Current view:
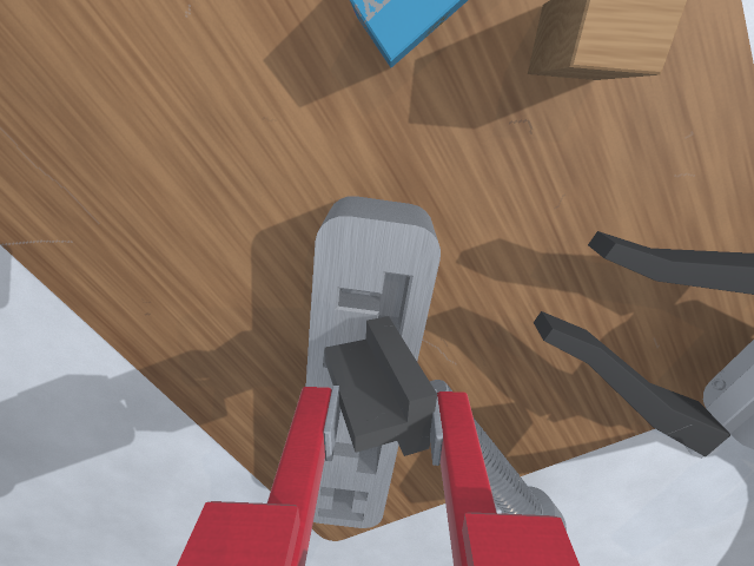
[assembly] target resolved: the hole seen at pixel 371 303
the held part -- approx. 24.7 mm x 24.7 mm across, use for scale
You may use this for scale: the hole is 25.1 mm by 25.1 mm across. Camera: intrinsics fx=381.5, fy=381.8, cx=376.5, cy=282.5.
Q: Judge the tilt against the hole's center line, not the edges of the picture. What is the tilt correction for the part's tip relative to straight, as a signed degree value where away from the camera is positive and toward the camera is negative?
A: +3°

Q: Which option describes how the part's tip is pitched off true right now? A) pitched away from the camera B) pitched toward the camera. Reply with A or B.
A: B

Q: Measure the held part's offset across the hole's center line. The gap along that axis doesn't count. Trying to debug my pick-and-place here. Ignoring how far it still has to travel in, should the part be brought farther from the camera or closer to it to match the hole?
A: Closer

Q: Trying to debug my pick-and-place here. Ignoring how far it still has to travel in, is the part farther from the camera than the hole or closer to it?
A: Farther

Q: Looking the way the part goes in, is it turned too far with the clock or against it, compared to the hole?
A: Against it

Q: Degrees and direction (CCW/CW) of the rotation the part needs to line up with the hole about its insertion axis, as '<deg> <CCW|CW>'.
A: 7 CW

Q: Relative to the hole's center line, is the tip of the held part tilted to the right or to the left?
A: Left

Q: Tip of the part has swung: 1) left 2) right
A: 1
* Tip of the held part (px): (356, 348)
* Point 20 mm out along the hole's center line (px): (368, 332)
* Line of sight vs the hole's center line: 29°
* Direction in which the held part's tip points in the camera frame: [-0.33, -0.49, 0.81]
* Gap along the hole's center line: 6.7 mm
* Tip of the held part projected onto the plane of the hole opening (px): (358, 338)
